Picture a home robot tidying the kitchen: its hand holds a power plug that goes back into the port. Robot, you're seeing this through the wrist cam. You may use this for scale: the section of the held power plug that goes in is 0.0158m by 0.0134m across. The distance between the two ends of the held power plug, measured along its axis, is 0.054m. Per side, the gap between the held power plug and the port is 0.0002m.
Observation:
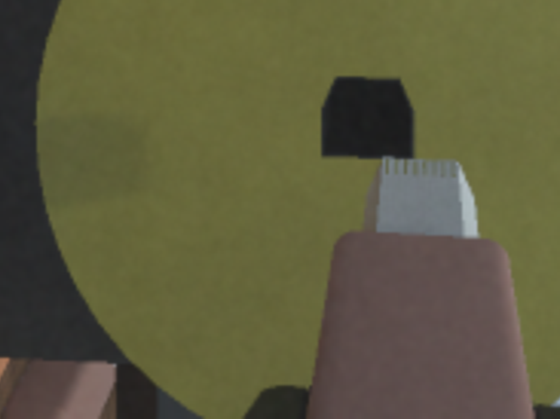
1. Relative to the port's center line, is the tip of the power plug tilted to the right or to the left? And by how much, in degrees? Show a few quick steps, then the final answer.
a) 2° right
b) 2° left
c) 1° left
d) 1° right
Tip at (420, 204)
30 mm back along its center line: (420, 394)
If it were straight, that would be at (427, 396)
The difference has a component of 7.6 px to the left
At about 9.42 px/mm, that's 7.6 / 9.42 = 0.8 mm
Its tail end leans asin(0.8 / 30) = 2° that way, so its tip points to the right
Answer: a

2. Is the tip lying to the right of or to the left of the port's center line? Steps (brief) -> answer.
Tip at (420, 204), port at (367, 117)
Gap along the axis ≈ 27.9 mm
Pushed straight in, it lands at (415, 102)
Its miss has a component of 48.0 px to the right
Scale that way ≈ 5.42 px/mm
Offset = 48.0 / 5.42 = 8.9 mm
Answer: Right

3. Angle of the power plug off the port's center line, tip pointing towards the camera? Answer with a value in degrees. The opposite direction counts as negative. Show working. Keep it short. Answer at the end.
If it were straight, the power plug would be seen about 34° from end-on
It's seen about 34° from end-on
Its tail end leans 34 - 34 = 0°
Answer: 0

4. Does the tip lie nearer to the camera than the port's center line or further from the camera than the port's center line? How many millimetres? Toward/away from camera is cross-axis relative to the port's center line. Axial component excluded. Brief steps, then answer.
Tip at (420, 204), port at (367, 117)
Gap along the axis ≈ 27.9 mm
Pushed straight in, it lands at (415, 102)
Its miss has a component of 18.1 px nearer to the camera
Scale that way ≈ 5.46 px/mm
Offset = 18.1 / 5.46 = 3.3 mm
Answer: 3.3 mm nearer
